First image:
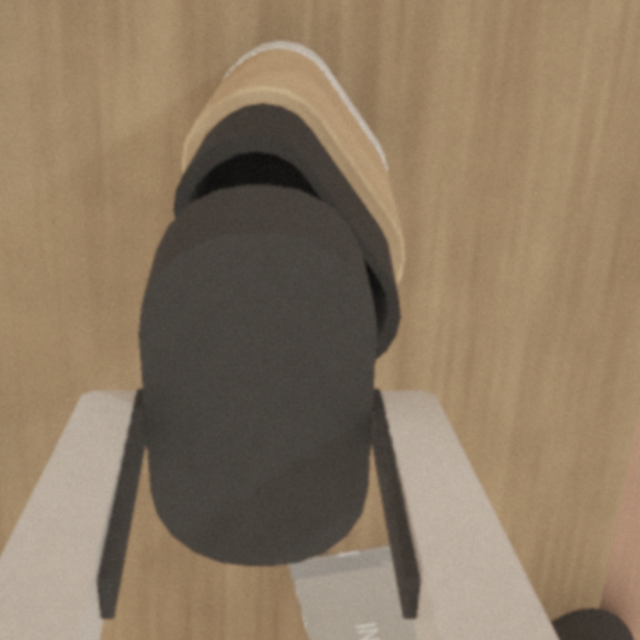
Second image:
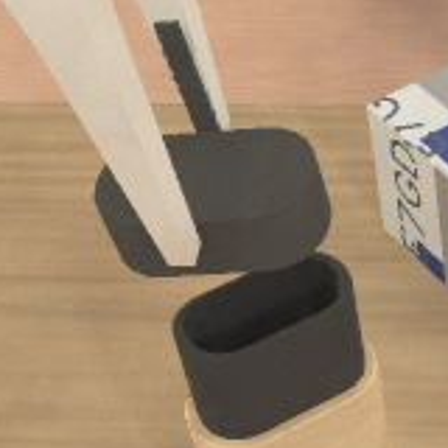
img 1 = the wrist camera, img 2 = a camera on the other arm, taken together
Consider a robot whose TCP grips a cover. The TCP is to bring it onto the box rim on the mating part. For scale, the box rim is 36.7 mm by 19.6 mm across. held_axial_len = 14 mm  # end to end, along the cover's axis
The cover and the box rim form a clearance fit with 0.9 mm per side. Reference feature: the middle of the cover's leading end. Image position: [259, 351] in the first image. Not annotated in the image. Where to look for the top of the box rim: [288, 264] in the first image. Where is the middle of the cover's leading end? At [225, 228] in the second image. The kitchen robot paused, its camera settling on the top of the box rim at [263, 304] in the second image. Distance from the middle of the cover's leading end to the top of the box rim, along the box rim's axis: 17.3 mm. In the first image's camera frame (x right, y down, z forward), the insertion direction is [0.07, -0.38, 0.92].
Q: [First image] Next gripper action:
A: Tilt the cover's rear end 4° left and 4° closer to the camera, pivoting on its leading end. Twist it 36° counterclockwise, as seen from its rear end. Move the cover 2.2 mm right and 5.1 mm closer to the camera. Then slide it straight on.
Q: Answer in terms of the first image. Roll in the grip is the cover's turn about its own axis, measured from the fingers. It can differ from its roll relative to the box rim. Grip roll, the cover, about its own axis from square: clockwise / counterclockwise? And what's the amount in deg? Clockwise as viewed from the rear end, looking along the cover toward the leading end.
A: 0°
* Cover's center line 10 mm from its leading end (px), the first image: [258, 396]
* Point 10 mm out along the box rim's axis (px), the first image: [285, 291]
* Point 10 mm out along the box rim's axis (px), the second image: [254, 267]
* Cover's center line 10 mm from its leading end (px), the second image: [210, 190]
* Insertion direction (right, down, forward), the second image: [0.05, 0.67, 0.74]
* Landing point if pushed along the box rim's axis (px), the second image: [241, 294]
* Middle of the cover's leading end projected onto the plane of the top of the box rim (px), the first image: [267, 297]
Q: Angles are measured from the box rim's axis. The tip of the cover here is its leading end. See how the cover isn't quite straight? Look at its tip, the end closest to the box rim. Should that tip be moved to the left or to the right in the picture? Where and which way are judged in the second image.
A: Left
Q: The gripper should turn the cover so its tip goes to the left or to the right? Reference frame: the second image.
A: So the tip goes to the left.
